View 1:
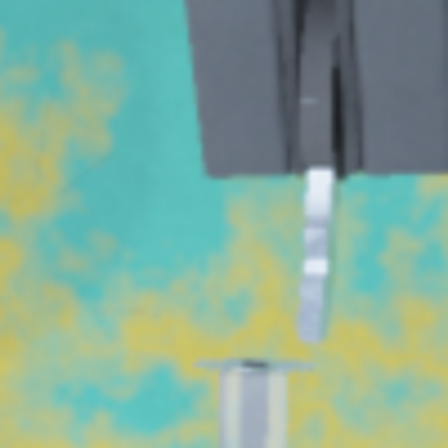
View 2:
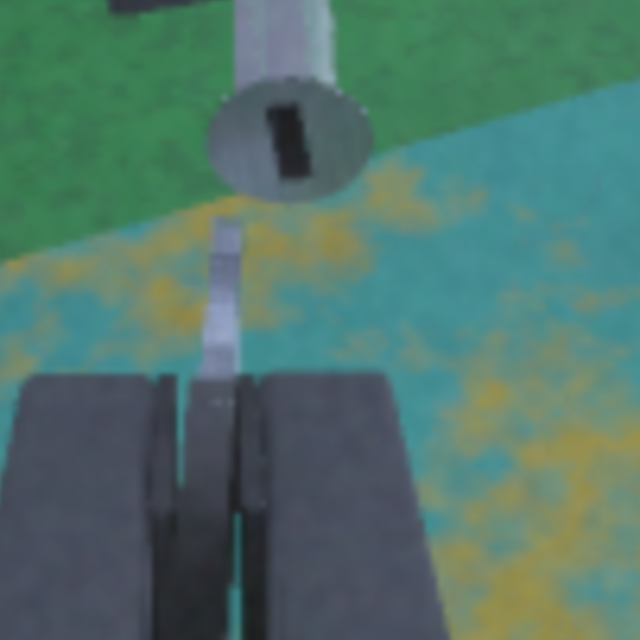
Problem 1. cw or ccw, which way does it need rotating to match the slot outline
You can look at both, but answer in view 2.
ccw
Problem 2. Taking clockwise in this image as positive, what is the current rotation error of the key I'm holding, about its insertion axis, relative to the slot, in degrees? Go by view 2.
+10°
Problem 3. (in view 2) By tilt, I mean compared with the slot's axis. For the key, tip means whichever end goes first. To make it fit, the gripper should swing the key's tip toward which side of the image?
Left
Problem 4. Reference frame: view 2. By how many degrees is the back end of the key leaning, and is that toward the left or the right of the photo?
3°, toward the left.
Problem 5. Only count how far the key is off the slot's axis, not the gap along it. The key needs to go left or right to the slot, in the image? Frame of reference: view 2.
Right
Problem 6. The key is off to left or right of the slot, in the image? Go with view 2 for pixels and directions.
Left
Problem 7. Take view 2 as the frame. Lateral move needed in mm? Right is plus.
5 mm
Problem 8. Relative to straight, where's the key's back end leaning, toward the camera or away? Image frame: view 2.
It's leaning away from the camera.
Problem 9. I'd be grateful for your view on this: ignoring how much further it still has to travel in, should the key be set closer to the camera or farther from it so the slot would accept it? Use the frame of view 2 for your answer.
closer
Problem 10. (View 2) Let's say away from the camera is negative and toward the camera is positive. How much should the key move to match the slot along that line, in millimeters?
+7 mm
